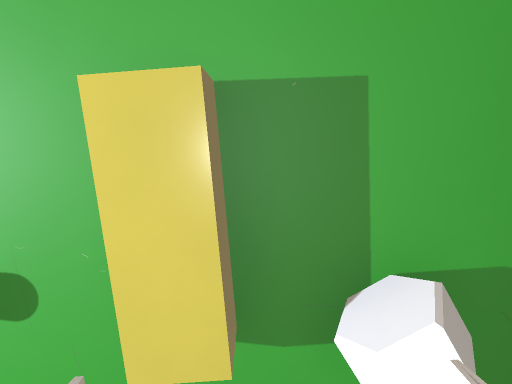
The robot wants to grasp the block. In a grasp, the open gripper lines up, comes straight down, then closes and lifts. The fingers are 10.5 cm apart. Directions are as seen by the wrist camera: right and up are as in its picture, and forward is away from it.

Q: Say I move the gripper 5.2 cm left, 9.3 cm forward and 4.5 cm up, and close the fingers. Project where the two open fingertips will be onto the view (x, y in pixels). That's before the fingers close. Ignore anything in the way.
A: (76, 210) and (261, 201)

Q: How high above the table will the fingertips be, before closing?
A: 3.3 cm

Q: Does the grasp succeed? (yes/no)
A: yes
